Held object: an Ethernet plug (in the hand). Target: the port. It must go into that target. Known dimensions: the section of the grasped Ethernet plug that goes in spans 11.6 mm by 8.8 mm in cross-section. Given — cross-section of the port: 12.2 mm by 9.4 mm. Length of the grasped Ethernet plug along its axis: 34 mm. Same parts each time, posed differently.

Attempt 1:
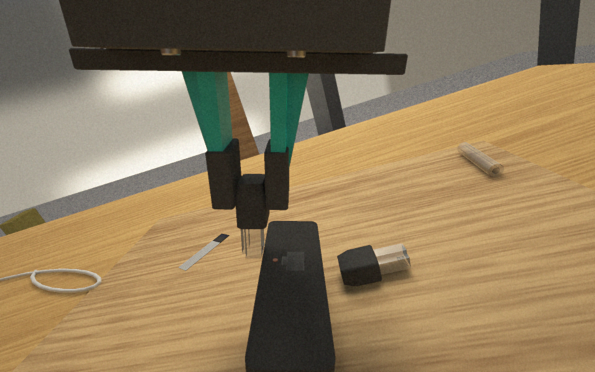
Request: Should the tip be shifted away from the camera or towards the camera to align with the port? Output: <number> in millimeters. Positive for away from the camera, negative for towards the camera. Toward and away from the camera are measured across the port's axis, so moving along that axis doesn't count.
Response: -7.1
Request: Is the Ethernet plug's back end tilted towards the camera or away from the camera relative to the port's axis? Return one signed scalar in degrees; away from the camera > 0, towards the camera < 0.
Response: 4

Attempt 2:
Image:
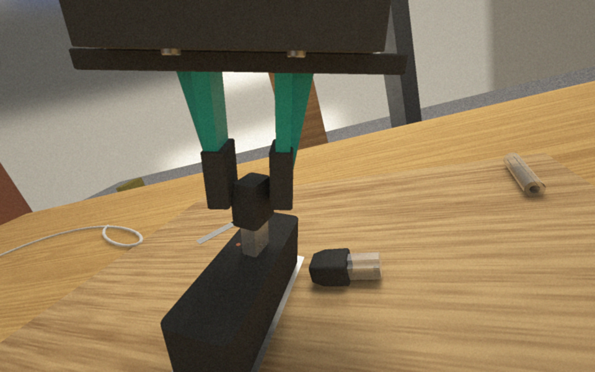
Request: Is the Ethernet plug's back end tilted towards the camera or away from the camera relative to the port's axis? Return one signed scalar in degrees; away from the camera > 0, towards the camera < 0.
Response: 0

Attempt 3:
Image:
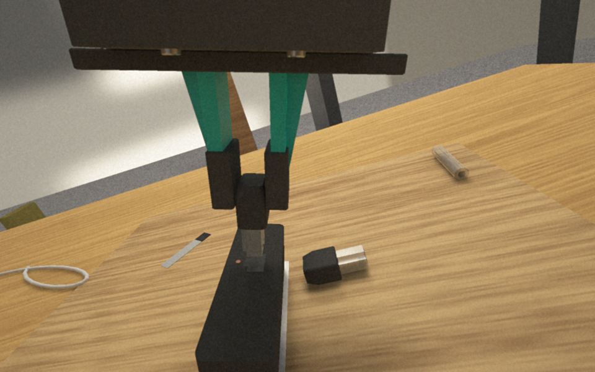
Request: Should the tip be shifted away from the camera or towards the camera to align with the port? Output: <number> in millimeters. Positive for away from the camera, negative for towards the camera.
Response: 0.0
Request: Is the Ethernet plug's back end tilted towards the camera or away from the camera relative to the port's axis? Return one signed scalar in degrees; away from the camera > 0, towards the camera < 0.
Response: 0

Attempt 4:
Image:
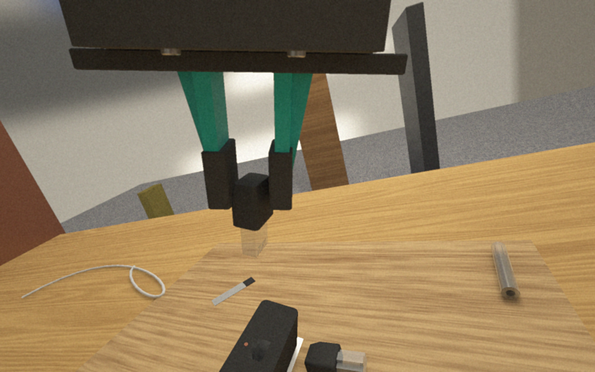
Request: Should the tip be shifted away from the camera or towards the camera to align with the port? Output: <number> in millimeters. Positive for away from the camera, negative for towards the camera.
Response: -0.1
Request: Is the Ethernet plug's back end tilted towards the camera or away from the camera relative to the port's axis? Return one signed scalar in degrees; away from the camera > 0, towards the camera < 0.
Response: 0

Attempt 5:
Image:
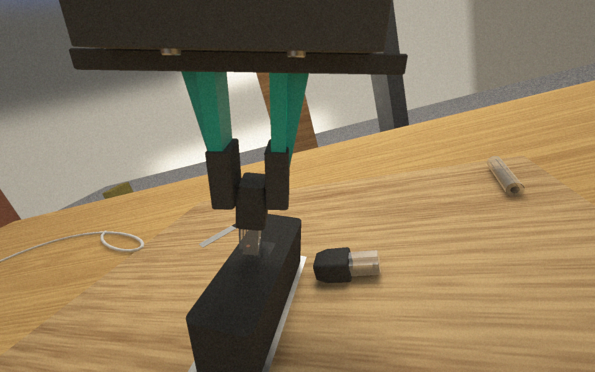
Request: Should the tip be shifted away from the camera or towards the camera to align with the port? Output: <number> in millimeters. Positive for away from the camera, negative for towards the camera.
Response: 5.7
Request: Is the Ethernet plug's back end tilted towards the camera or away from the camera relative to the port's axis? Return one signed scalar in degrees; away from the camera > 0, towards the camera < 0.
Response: -4

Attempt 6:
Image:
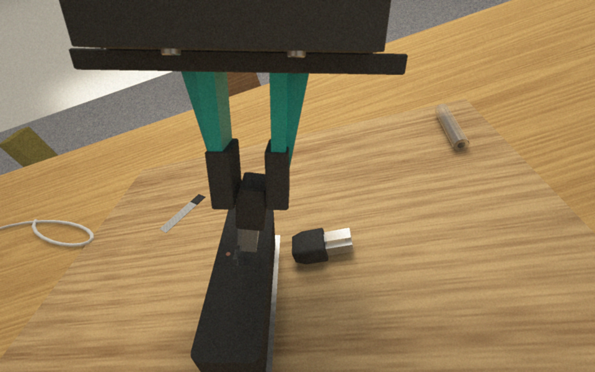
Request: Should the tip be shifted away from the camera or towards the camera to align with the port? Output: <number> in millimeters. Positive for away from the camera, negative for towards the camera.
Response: 0.8
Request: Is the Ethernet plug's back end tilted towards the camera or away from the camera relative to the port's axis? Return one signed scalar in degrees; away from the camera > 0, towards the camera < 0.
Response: 5
